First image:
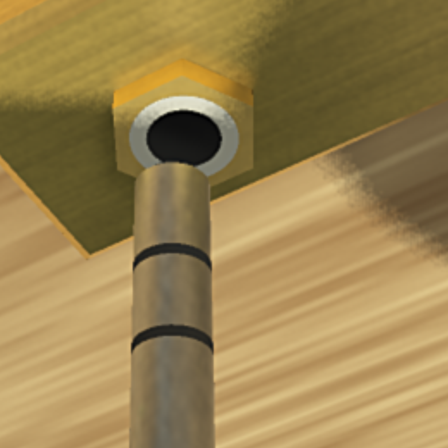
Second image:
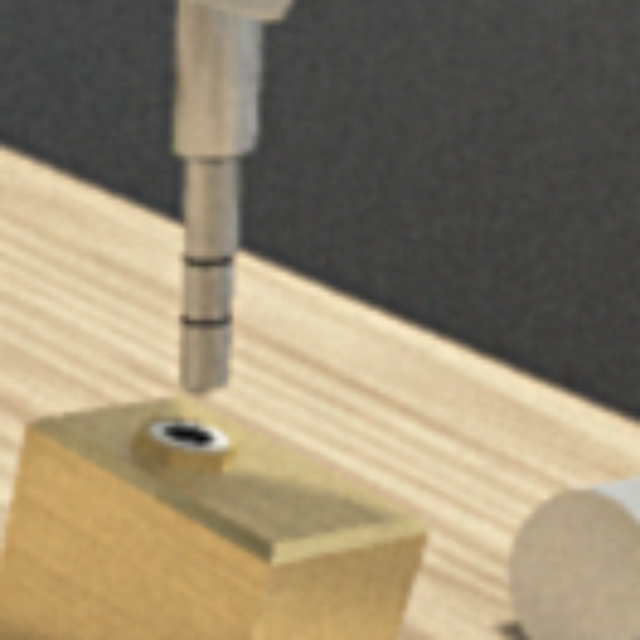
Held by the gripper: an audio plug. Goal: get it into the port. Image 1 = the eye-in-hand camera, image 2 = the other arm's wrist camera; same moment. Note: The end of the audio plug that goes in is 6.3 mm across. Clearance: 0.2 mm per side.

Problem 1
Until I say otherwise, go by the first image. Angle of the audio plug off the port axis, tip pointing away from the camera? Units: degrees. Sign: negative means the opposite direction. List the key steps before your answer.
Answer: Tip at (172, 177)
20 mm back along its center line: (172, 386)
If it were straight, that would be at (167, 355)
The difference has a component of 34.5 px farther from the camera
At about 8.88 px/mm, that's 34.5 / 8.88 = 3.9 mm
Its tail end leans asin(3.9 / 20) = 11° that way, so its tip points closer to the camera
Final answer: -11
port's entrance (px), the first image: (184, 138)
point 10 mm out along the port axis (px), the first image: (182, 216)
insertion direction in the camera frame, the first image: [0.02, -0.63, 0.78]
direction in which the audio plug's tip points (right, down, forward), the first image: [0.00, -0.77, 0.64]
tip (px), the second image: (203, 388)
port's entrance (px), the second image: (188, 435)
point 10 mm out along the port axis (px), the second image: (207, 359)
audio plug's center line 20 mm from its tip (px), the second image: (210, 230)
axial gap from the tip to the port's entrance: 5.9 mm
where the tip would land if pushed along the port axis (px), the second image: (192, 433)
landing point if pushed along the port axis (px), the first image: (173, 132)

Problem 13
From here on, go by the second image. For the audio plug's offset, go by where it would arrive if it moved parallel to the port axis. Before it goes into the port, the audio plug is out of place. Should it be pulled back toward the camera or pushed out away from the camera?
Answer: Pulled back

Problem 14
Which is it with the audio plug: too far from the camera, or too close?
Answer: Too far from the camera, 1.1 mm.

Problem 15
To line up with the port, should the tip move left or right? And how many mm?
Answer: 0.4 mm left
